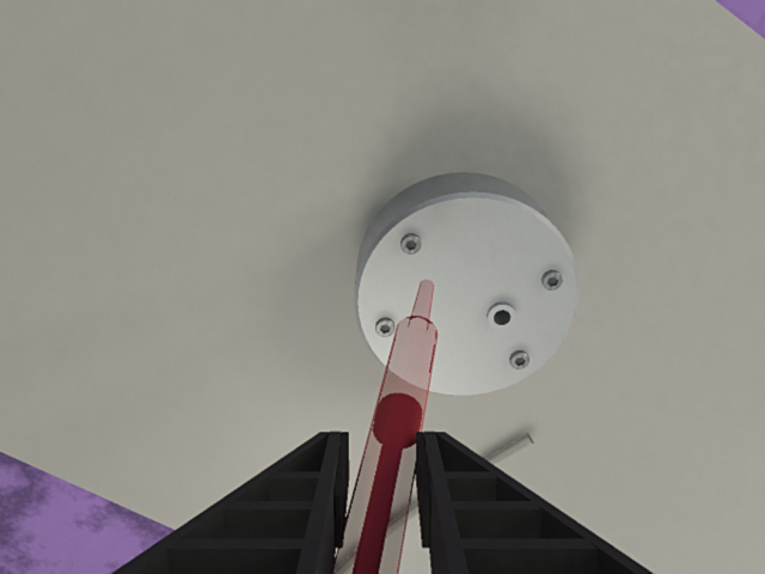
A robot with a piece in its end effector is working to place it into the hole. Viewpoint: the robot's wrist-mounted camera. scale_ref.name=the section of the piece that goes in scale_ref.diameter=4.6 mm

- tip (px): (426, 285)
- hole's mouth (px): (502, 317)
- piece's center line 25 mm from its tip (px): (414, 342)
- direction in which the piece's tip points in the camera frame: [0.16, -0.50, 0.85]
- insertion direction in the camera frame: [0.00, -0.41, 0.91]
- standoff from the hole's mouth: 14.6 mm
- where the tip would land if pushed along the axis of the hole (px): (423, 263)
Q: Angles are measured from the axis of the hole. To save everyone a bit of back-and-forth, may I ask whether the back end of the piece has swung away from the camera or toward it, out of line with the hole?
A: Away
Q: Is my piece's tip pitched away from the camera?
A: No.
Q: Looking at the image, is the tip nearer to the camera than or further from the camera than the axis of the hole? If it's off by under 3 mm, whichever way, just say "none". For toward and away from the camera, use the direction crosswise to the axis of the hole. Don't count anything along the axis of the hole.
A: nearer
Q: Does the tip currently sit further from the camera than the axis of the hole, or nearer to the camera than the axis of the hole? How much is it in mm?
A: 21.9 mm nearer
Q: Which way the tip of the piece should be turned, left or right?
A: It should be turned to the left.
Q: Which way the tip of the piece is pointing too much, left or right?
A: It points too much to the right.
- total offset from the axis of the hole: 27.6 mm
